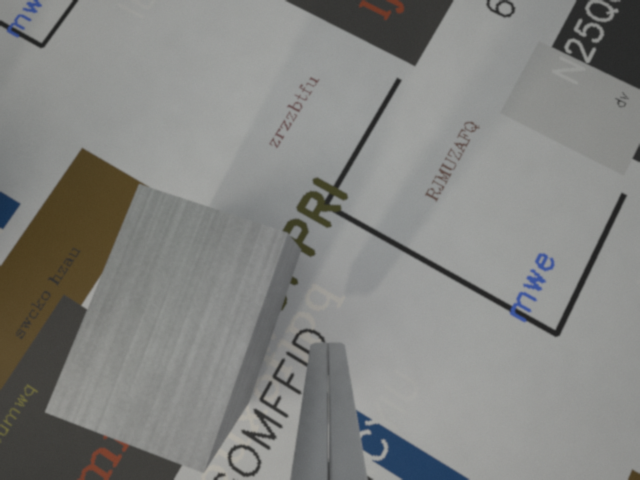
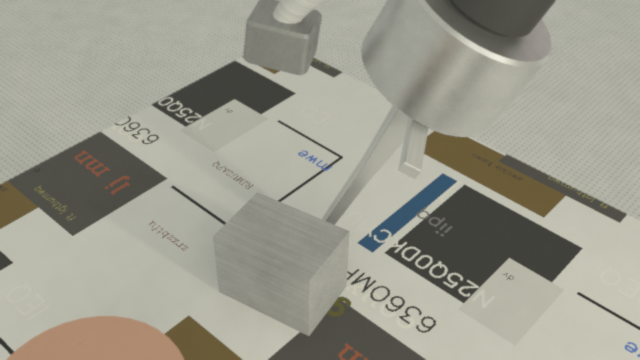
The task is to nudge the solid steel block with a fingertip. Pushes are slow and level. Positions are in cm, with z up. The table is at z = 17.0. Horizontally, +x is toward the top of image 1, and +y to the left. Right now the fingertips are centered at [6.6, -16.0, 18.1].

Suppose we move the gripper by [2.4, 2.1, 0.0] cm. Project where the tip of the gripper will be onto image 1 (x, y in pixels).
[268, 277]

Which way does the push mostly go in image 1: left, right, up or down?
up

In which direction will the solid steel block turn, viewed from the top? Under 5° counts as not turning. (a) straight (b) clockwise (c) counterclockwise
c
